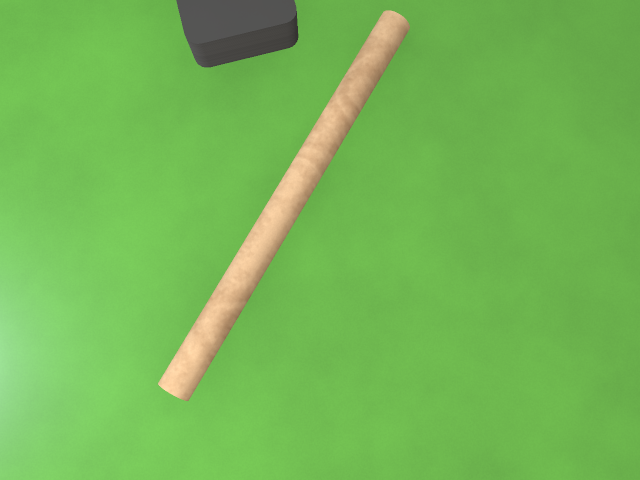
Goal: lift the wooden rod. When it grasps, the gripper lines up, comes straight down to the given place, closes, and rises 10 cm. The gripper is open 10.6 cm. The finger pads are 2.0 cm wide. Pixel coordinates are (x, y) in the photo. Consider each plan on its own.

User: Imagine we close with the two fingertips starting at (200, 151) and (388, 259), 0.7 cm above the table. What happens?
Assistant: It's held firmly, and lifts cleanly.

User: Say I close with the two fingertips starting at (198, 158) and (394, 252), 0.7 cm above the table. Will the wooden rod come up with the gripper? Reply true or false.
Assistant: true

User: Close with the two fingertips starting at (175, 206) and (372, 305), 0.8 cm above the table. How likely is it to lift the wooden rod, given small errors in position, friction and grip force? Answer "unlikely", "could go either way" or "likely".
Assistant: likely

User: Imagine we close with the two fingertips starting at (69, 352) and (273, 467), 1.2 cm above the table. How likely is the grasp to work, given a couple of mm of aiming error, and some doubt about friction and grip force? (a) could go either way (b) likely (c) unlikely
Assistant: a

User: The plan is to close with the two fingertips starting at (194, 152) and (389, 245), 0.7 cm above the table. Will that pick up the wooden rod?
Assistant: Yes.

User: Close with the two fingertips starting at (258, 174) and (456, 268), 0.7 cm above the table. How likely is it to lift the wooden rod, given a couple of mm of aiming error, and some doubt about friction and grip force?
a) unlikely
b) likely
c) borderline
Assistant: b
